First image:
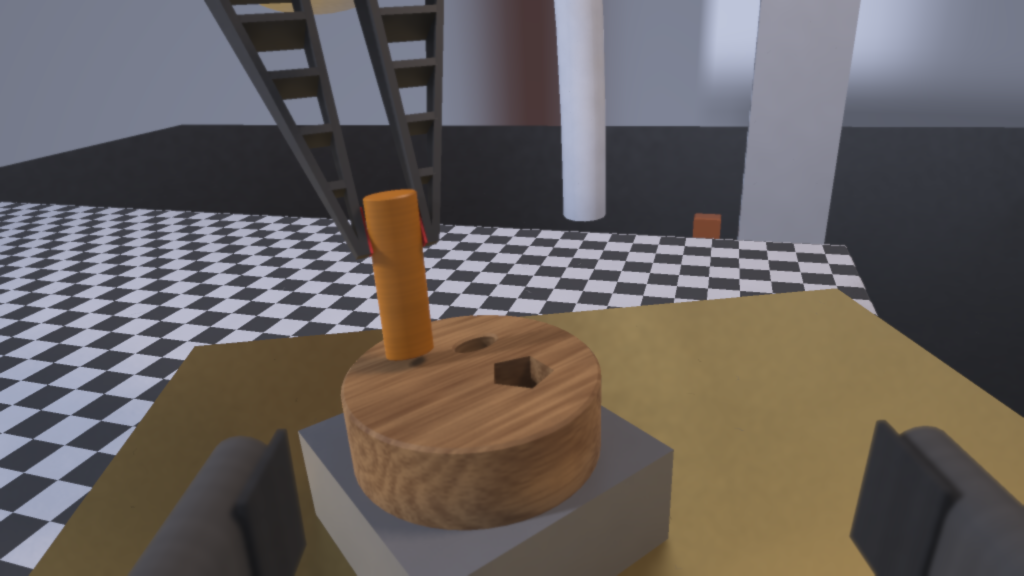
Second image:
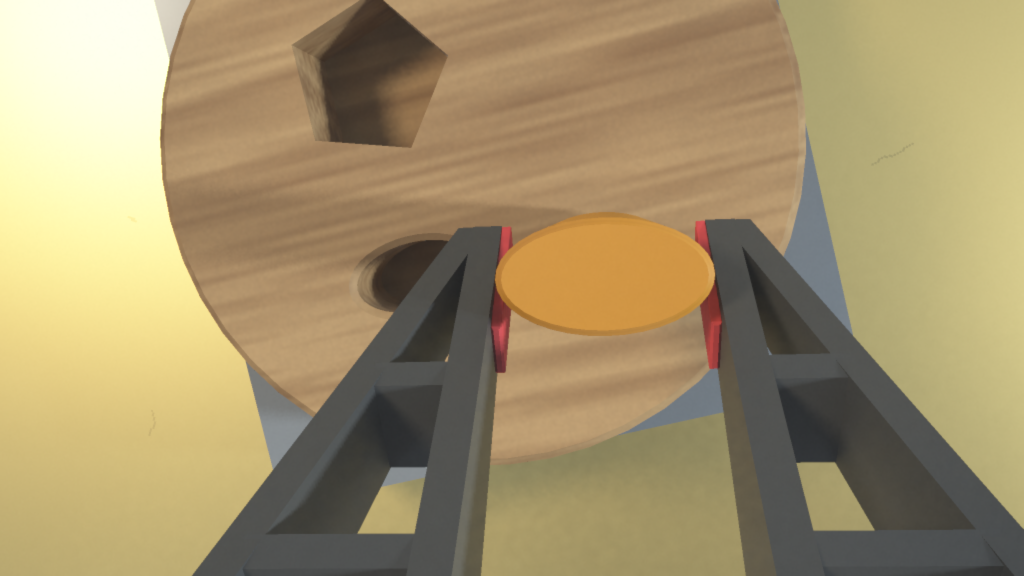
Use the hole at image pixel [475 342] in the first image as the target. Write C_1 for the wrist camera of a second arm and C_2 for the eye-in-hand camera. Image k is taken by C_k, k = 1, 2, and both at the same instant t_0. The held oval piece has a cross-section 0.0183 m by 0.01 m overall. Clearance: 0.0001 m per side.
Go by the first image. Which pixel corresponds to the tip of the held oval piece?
[410, 353]
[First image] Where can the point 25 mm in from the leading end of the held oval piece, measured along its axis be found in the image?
[402, 291]
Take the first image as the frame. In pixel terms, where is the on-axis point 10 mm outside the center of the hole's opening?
[473, 320]
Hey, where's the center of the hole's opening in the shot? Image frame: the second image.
[416, 276]
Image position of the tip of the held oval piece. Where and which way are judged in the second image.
[603, 247]
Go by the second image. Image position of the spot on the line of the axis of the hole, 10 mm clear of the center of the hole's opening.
[403, 281]
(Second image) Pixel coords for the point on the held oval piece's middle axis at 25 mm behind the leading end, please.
[603, 256]
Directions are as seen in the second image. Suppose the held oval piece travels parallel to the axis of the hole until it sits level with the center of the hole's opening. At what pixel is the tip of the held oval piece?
[603, 246]
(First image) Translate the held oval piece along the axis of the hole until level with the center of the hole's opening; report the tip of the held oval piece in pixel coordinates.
[411, 364]
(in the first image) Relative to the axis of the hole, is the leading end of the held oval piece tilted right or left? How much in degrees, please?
0°
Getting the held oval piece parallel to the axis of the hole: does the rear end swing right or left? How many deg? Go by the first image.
0°
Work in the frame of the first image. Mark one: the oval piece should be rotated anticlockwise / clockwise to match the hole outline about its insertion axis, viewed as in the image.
anticlockwise
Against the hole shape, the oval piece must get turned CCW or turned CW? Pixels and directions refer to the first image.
CCW
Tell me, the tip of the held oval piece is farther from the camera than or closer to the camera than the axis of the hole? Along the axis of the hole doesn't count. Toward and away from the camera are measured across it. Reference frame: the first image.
Closer
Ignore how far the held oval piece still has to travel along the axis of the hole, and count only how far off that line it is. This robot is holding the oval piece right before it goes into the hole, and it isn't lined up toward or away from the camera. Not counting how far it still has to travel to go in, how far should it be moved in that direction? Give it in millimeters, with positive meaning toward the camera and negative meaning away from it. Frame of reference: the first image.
-11.4 mm
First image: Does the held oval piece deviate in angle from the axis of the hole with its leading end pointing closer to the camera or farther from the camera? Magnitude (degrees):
0°
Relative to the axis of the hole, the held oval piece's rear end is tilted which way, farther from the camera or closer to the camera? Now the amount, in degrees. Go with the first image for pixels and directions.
0°
